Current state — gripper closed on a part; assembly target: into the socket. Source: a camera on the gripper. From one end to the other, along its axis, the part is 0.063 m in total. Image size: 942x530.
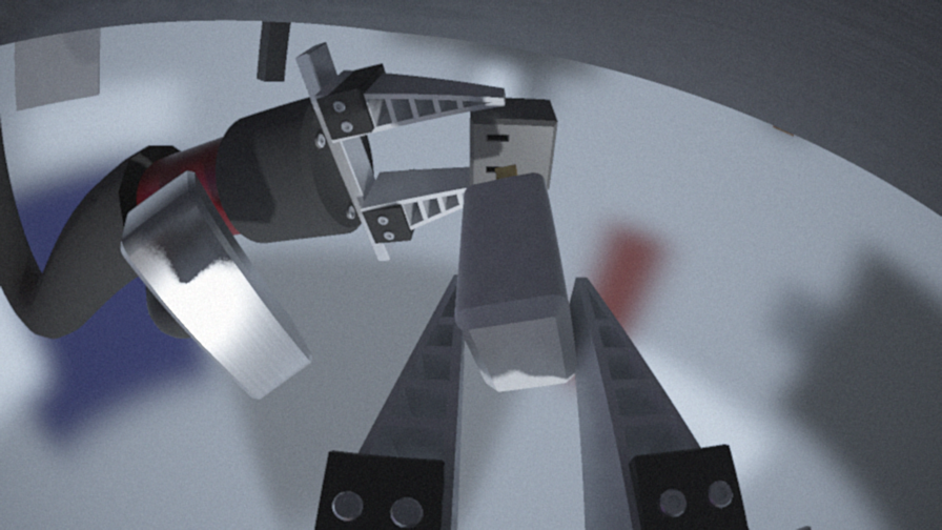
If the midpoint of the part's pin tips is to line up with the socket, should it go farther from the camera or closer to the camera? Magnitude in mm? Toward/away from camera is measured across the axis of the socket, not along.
1 mm closer
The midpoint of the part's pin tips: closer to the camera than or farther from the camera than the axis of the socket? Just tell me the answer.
Farther
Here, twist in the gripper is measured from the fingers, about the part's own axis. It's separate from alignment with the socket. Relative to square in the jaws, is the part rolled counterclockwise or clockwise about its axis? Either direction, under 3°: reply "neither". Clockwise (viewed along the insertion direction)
Counterclockwise
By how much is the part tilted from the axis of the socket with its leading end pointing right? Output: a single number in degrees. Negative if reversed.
0
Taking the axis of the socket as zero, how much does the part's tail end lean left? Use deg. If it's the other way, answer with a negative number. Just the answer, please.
0
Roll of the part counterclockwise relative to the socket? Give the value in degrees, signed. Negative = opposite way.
+16
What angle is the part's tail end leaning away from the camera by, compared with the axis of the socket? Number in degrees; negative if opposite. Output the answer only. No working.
0
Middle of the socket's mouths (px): [497, 154]
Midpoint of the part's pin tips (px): [510, 184]
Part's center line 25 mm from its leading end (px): [514, 236]
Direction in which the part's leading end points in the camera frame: [0.03, -0.70, 0.72]
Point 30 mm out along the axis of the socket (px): [499, 204]
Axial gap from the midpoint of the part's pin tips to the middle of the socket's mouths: 18 mm
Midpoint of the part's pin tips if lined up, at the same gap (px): [498, 183]
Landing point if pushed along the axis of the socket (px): [507, 155]
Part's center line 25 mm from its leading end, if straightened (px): [514, 236]
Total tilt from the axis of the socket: 0°
